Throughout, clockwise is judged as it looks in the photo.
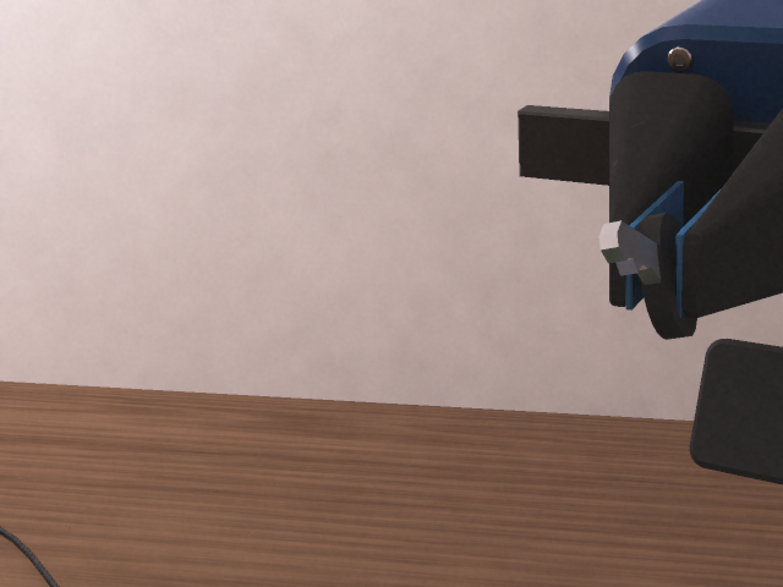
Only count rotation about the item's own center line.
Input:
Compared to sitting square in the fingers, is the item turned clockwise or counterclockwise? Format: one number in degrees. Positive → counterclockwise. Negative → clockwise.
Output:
17
